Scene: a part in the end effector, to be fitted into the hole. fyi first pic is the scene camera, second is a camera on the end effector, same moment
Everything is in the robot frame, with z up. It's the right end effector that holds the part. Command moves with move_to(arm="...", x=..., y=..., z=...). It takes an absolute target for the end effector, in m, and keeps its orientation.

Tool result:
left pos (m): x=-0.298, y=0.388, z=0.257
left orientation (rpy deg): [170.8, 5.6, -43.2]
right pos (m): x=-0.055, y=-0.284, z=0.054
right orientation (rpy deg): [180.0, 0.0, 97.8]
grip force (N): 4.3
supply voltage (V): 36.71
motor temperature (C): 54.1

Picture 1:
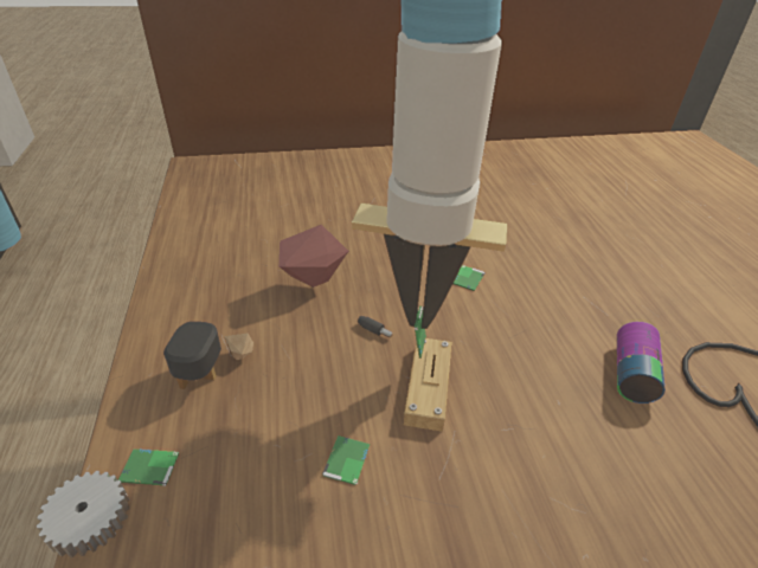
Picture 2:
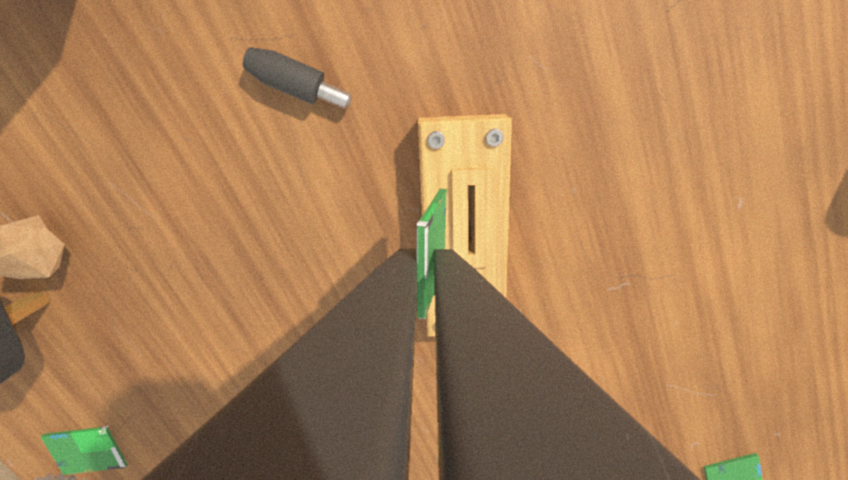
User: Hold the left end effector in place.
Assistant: move_to(arm="left", x=-0.298, y=0.388, z=0.257)
